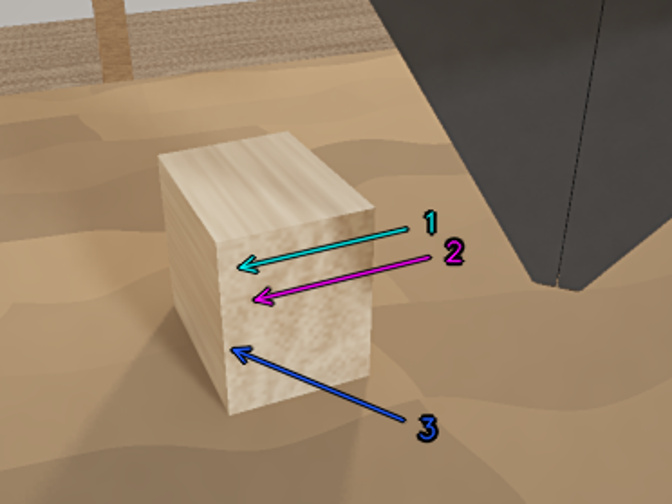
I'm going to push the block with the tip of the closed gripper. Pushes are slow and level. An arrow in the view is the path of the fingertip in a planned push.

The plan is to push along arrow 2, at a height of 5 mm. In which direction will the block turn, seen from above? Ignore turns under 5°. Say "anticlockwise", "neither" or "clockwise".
anticlockwise
